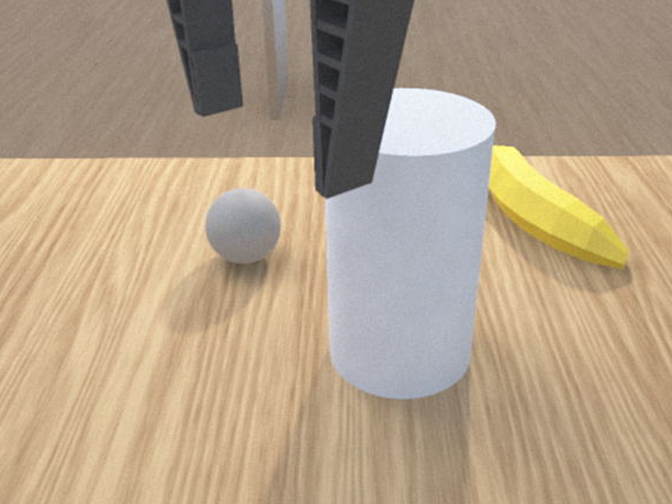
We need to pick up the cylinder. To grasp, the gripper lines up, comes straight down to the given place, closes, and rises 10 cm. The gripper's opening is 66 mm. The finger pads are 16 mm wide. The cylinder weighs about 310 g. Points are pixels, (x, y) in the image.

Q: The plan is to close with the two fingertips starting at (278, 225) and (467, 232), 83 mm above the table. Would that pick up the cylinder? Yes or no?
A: No
